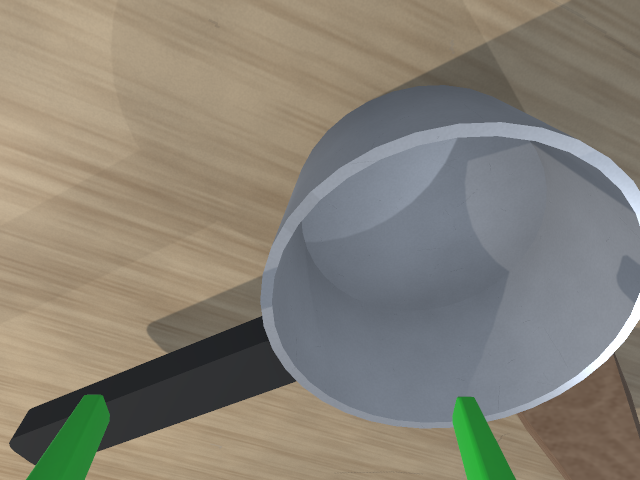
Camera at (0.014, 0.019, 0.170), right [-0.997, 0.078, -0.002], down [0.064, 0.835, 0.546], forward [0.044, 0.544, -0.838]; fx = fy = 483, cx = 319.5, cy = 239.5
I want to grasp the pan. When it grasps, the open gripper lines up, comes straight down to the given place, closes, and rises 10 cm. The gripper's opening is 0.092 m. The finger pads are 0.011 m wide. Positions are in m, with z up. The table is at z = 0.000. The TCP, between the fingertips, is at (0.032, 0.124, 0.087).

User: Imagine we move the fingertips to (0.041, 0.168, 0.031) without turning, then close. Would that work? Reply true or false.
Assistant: false

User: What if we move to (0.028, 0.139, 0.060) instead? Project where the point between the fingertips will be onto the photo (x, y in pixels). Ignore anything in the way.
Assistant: (306, 366)

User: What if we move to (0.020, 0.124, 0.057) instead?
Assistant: (325, 326)

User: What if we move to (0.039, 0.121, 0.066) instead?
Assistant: (263, 341)

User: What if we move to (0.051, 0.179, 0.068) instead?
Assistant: (252, 464)
